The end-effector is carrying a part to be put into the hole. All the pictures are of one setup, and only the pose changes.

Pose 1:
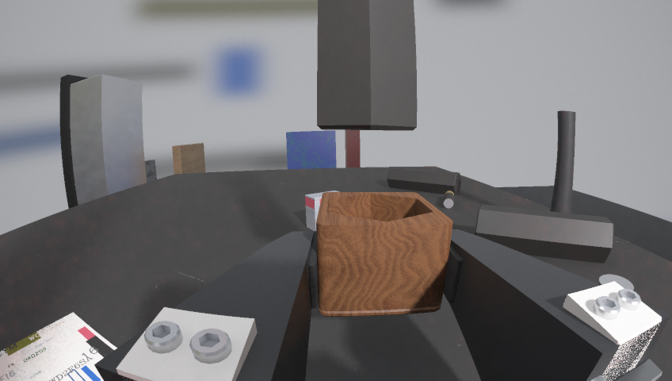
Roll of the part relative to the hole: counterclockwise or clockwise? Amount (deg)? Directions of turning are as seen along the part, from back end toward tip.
clockwise, 1°
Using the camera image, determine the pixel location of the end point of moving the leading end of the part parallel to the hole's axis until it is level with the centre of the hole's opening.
(364,205)
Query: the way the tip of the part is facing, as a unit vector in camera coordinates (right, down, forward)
[0.00, 0.98, 0.19]

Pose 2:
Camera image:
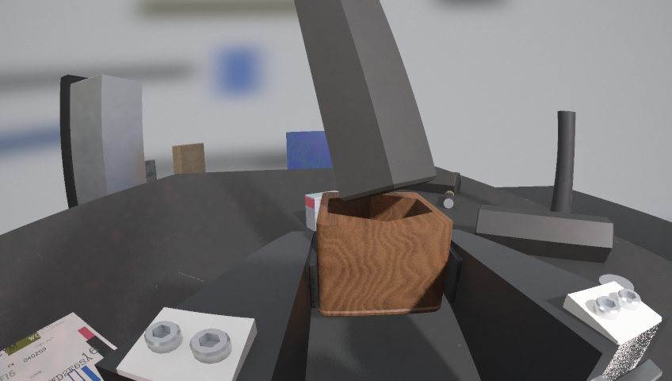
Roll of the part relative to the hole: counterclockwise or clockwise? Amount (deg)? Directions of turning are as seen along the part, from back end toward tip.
clockwise, 2°
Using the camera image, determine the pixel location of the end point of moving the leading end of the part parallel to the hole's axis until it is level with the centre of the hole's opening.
(386,208)
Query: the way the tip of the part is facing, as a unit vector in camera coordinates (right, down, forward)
[0.22, 0.97, -0.07]

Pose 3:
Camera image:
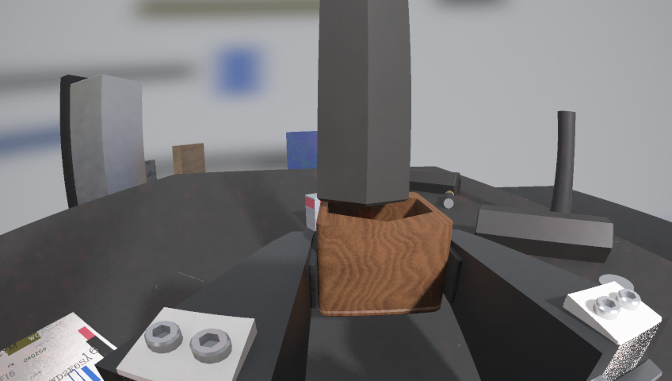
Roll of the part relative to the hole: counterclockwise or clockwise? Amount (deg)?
0°
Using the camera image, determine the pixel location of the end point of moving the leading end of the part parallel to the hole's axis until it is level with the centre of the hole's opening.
(361,202)
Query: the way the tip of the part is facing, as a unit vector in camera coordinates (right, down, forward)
[-0.01, 0.99, 0.16]

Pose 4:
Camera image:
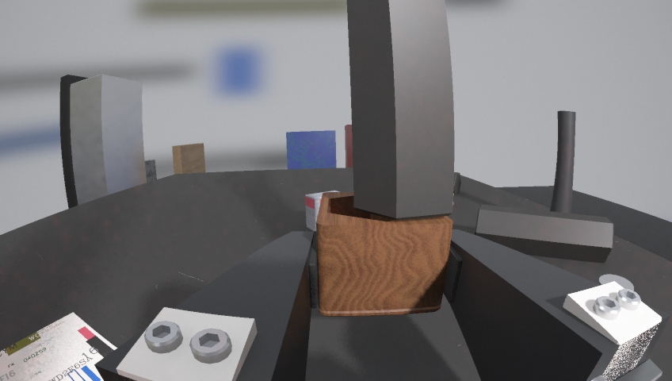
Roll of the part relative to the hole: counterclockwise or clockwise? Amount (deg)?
clockwise, 23°
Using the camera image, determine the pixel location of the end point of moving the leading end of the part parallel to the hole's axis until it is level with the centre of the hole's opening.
(406,209)
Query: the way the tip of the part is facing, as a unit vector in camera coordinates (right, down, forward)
[0.03, 0.98, 0.18]

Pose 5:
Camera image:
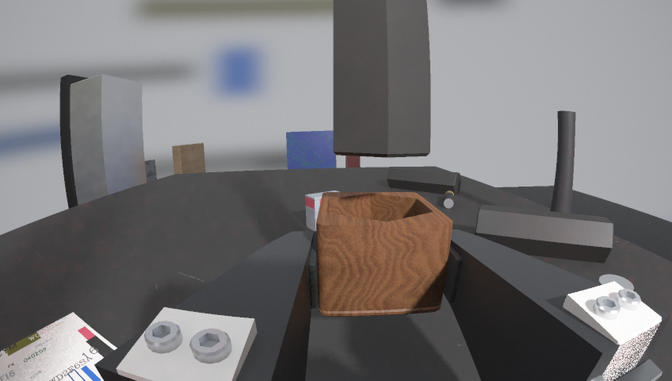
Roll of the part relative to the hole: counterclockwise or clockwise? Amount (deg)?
0°
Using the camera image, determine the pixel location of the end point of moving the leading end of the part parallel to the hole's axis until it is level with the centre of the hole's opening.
(377,204)
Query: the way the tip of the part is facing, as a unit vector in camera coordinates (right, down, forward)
[0.00, 0.98, 0.19]

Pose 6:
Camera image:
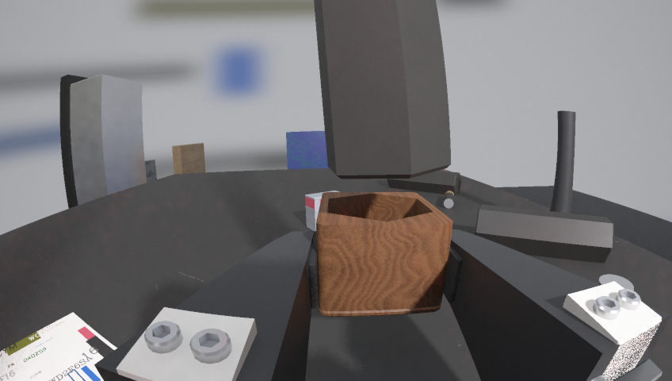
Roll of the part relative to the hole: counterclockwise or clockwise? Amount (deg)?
counterclockwise, 8°
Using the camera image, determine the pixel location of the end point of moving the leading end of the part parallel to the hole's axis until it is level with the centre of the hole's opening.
(385,220)
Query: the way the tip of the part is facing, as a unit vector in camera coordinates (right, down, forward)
[0.08, 0.97, 0.21]
